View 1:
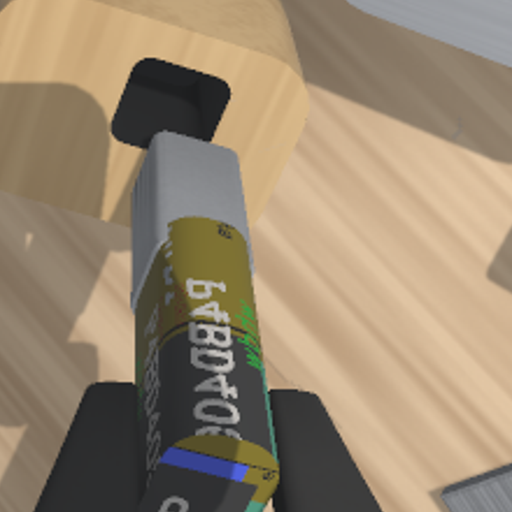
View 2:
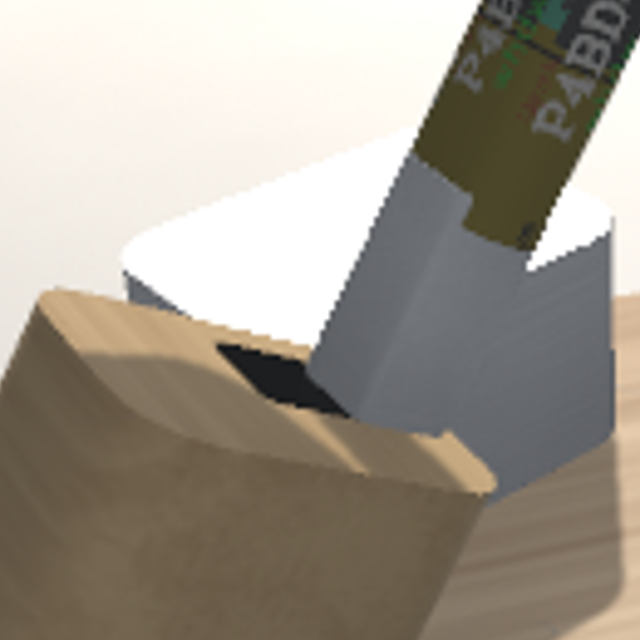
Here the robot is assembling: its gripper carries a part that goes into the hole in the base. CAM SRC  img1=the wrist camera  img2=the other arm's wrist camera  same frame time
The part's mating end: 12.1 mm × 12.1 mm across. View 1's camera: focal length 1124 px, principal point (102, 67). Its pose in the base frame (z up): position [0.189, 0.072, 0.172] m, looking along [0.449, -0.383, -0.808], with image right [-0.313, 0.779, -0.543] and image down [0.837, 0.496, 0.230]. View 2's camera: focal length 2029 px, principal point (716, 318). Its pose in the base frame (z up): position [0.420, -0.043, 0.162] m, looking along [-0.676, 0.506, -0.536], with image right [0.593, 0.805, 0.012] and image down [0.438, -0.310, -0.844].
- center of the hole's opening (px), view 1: (170, 110)
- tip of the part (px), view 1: (184, 174)
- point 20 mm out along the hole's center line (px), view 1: (174, 194)
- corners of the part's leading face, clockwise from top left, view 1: (157, 128), (239, 151), (210, 217), (131, 196)
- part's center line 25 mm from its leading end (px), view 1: (192, 291)
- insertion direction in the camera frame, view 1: [0.03, -0.46, 0.89]
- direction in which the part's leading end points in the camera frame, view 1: [0.03, -0.46, 0.89]
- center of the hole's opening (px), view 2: (291, 381)
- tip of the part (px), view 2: (373, 403)
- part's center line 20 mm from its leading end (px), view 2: (459, 226)
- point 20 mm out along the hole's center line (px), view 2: (375, 205)
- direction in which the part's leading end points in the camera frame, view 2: [-0.45, 0.88, 0.17]
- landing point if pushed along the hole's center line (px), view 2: (363, 423)
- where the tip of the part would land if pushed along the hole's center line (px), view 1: (183, 164)

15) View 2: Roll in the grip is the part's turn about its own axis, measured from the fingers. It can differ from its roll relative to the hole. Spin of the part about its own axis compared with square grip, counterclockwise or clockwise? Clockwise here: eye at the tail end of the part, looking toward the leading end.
clockwise

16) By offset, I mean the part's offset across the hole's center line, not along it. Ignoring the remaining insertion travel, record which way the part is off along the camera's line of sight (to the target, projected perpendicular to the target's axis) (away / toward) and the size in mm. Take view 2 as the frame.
Toward, 3.0 mm

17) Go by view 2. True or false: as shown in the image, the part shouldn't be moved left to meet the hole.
False

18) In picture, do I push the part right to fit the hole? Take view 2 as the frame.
No

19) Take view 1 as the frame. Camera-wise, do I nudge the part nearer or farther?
nearer

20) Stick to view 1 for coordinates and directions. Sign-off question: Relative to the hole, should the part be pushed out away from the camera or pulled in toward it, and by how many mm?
In toward the camera, 8.7 mm

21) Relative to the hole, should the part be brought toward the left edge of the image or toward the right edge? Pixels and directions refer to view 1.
It should be brought toward the left edge.

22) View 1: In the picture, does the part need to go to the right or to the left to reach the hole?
It needs to go to the left.
